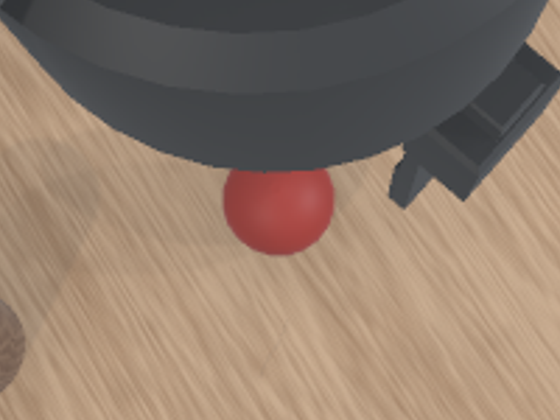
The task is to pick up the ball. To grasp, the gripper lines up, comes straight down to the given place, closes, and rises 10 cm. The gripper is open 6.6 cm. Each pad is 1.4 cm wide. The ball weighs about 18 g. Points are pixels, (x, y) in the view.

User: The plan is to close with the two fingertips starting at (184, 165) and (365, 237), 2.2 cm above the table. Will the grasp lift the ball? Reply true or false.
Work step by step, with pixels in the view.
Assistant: Way in: clear.
The fingers overlap it by 1.6 cm from their tips.
Width at the pads: 3.6 cm
Once gripped, the pads press on it about 10° from head-on.
Weight: about 18 g
Center of mass: (278, 199), 0.1 cm horizontally from the middle of where it's gripped
The pads can hold that.
Answer: true
